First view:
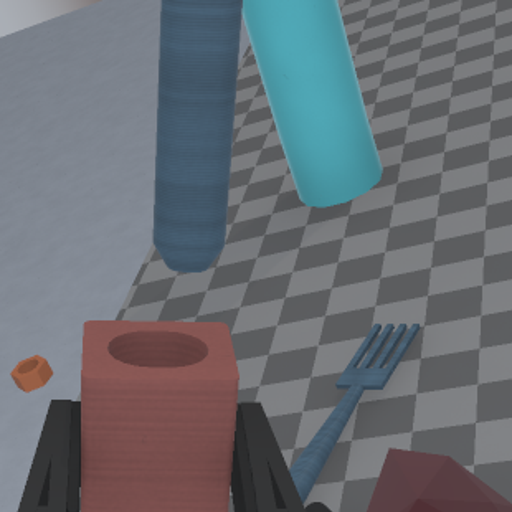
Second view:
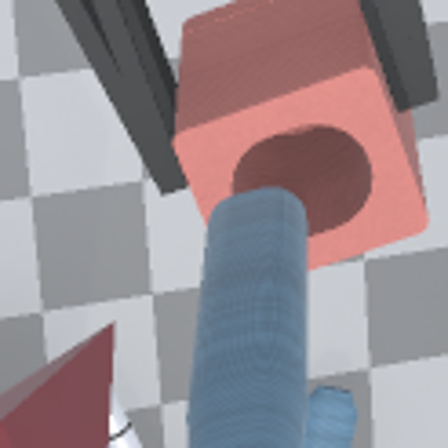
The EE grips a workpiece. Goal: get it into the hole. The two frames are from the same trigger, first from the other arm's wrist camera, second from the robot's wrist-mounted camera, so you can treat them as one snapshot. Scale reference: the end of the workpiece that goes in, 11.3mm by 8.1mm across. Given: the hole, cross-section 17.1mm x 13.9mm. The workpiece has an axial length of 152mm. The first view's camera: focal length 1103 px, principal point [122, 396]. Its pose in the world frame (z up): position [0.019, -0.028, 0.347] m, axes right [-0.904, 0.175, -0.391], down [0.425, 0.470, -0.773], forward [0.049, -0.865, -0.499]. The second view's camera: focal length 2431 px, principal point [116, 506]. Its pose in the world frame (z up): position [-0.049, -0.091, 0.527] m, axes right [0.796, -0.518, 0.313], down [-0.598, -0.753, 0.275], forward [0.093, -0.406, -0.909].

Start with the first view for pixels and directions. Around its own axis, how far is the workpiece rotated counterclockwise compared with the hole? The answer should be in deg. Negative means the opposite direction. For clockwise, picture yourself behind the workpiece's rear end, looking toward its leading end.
-6
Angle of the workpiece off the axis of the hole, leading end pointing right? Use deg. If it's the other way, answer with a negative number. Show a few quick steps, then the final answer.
Leading end at [187, 265]
30 mm back along its center line: [197, 75]
If it were straight, that would be at [198, 71]
The difference has a component of 0.1 px left
At about 6.96 px/mm, that's 0.1 / 6.96 = 0.0 mm
Its rear end leans asin(0.0 / 30) = 0° that way
Answer: 0
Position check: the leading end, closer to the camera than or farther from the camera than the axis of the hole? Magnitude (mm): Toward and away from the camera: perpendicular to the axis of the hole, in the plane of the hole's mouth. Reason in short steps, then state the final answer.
The first view: leading end at [187, 265], hole at [158, 348]
The second view: leading end at [257, 213], hole at [301, 183]
Let g be the gap along the axis, d the offset away from the first view's camera, and s the offset to the right in the first view
s ≈ 4.2 mm
In the first view it looks 13.3 mm out along the axis: 0.9 g + 0.43 d - 0.01 s = 13.3
In the second view it looks 3.1 mm out along the axis: 0.38 g + 0.9 d + 0.21 s = 3.1
Solving: g = 17.1 mm, d = -4.8 mm
Answer: 4.8 mm closer
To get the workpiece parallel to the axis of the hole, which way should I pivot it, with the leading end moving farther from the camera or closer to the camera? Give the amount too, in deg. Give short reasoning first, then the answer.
Leading end at [187, 265]
30 mm back along its center line: [197, 75]
If it were straight, that would be at [198, 71]
The difference has a component of 3.3 px closer to the camera
At about 1.49 px/mm, that's 3.3 / 1.49 = 2.2 mm
Its rear end leans asin(2.2 / 30) = 4° that way, so its leading end points farther from the camera
Answer: 4 degrees closer
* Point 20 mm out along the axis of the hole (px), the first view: [162, 236]
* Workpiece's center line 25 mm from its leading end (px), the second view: [253, 291]
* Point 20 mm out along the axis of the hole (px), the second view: [305, 251]
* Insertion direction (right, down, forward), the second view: [0.05, -0.50, 0.87]
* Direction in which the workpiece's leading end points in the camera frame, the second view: [0.07, -0.44, 0.90]
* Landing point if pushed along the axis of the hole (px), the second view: [257, 156]
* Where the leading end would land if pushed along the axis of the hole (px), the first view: [182, 362]
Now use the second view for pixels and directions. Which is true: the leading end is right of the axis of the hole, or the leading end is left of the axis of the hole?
Left
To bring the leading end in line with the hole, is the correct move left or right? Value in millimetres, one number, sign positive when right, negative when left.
5.2
